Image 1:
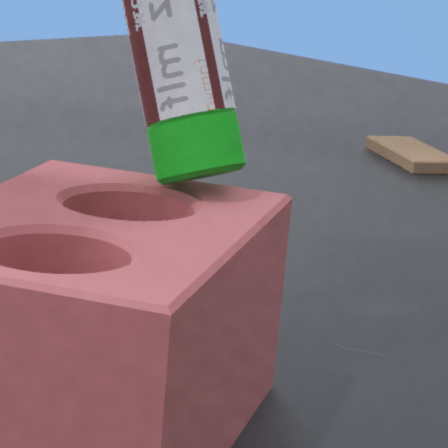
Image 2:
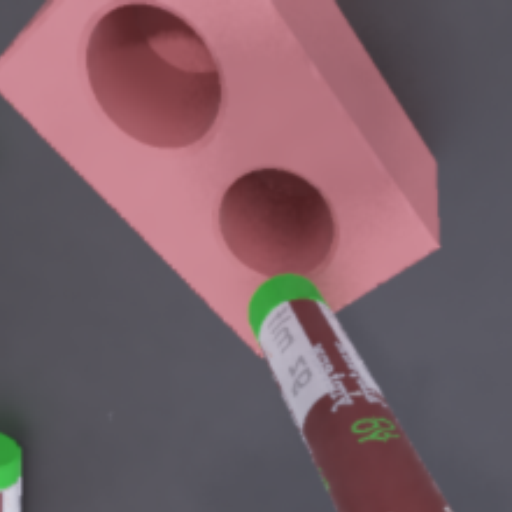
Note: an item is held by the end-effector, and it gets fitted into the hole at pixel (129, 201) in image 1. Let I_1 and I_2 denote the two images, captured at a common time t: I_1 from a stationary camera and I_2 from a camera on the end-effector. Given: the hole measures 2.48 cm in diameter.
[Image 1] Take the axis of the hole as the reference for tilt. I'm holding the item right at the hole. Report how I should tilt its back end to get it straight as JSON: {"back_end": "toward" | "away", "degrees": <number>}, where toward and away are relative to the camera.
{"back_end": "toward", "degrees": 16}

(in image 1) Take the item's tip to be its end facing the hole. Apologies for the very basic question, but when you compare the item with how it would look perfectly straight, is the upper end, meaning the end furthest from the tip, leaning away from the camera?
Yes

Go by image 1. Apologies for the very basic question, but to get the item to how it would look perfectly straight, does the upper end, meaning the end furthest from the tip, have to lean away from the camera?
No

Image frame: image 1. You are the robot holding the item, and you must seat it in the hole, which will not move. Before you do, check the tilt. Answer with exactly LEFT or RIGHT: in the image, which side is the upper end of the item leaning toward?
LEFT

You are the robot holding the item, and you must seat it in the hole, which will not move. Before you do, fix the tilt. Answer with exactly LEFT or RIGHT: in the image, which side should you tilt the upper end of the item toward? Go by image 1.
RIGHT

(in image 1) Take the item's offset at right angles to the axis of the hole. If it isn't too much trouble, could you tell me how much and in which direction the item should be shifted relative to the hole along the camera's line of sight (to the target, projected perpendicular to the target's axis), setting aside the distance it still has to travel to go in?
10.8 mm toward the camera

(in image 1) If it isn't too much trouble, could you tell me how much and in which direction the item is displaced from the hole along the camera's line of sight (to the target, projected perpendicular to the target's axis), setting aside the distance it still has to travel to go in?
10.8 mm away from the camera

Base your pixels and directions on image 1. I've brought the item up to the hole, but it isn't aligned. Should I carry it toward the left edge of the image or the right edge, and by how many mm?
The left edge, 13.5 mm
